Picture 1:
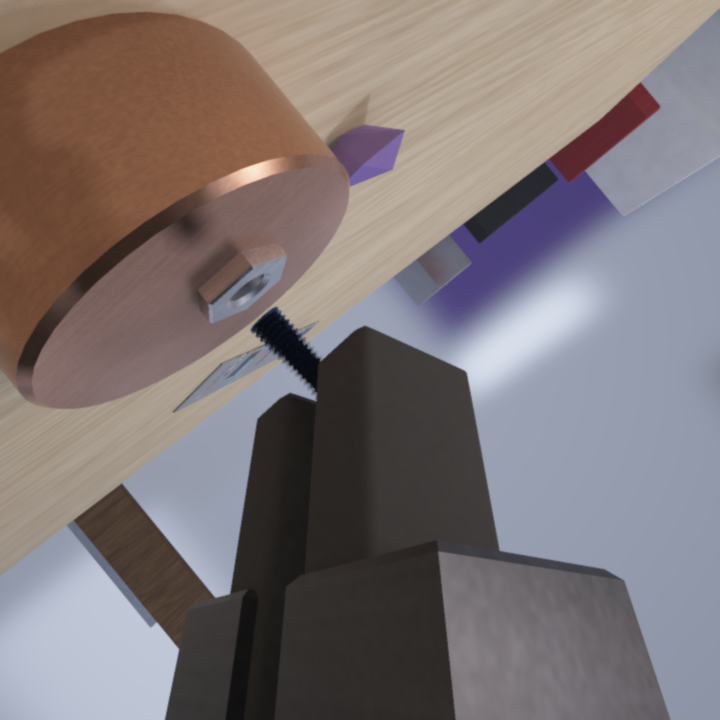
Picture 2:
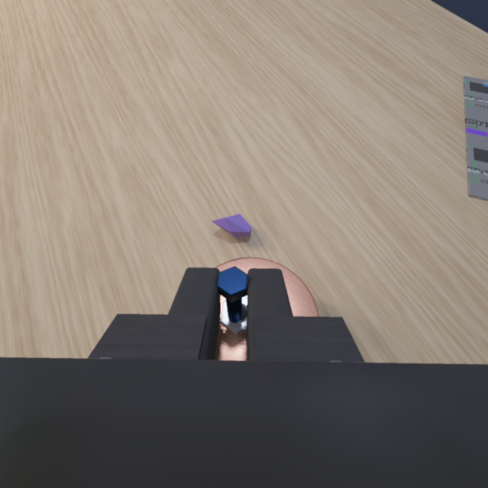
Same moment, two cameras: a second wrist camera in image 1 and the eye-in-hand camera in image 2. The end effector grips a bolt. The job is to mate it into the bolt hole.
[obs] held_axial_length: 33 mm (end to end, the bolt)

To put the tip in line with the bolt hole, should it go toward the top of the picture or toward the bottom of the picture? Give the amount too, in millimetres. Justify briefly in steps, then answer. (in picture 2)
Tip at x=235, y=316, bolt hole at x=239, y=312
Gap along the axis ≈ 5.6 mm
Pushed straight in, it lands at x=235, y=319
Its miss has a component of 6.6 px toward the bottom of the picture
Scale that way ≈ 2.36 px/mm
Offset = 6.6 / 2.36 = 2.8 mm
=> up, 2.8 mm
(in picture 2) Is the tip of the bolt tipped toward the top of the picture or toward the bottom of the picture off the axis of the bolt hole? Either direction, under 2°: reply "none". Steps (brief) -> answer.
Tip at x=235, y=316
30 mm back along its center line: x=233, y=284
If it were straight, that would be at x=233, y=293
The difference has a component of 8.5 px toward the top of the picture
At about 3.05 px/mm, that's 8.5 / 3.05 = 2.8 mm
Its tail end leans asin(2.8 / 30) = 5° that way, so its tip points toward the bottom of the picture
=> down
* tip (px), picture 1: x=263, y=318
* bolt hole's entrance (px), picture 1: x=249, y=291
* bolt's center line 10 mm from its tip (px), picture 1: x=307, y=364
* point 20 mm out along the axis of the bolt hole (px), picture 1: x=326, y=384
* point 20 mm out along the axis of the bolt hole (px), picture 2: x=238, y=299
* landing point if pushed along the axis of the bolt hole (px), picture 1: x=240, y=290
